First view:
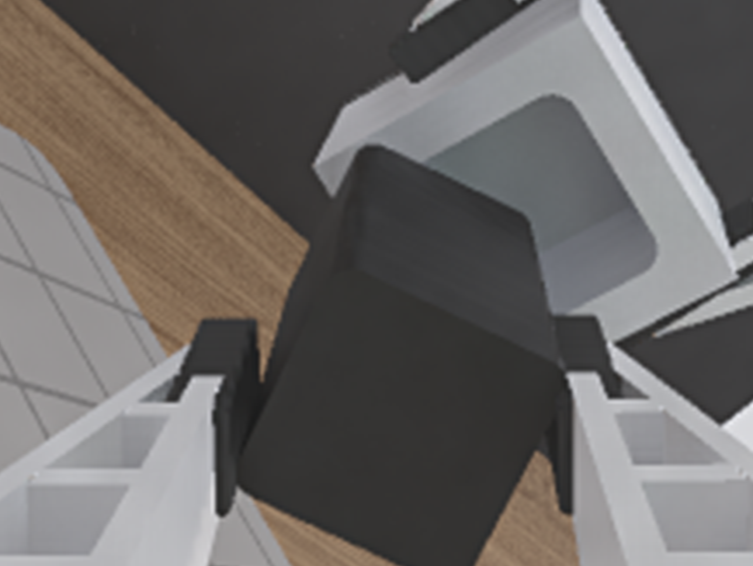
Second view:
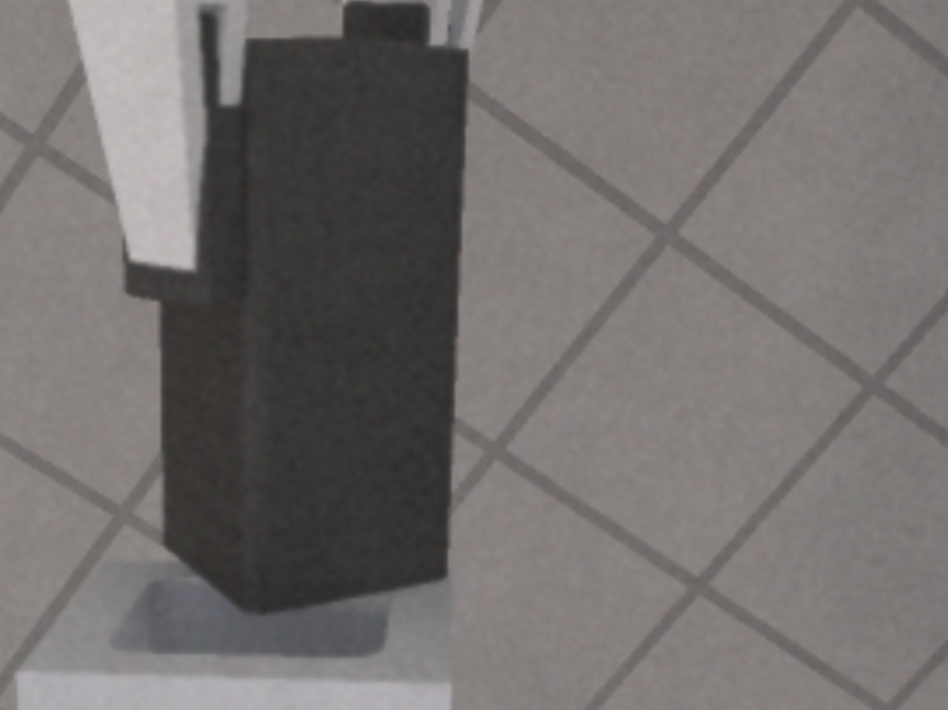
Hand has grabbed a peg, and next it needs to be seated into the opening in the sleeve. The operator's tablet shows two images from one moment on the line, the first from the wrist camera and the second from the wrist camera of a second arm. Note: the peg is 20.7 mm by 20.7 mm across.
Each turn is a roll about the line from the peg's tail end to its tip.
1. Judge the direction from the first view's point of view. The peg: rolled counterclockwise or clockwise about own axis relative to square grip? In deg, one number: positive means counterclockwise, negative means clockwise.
-27
